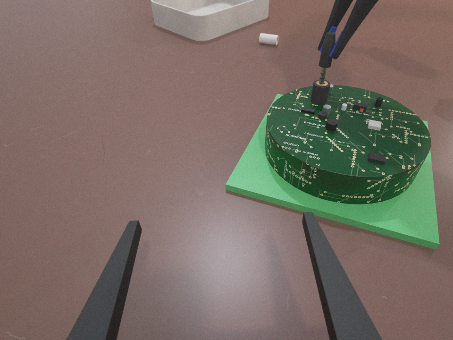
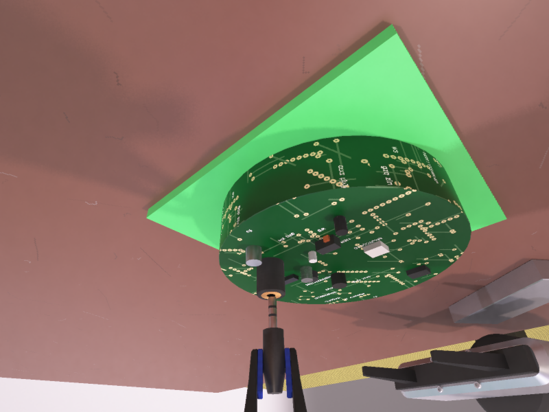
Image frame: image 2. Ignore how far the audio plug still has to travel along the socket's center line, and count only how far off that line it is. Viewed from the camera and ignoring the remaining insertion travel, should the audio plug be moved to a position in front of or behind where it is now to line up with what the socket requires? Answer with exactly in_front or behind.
in_front
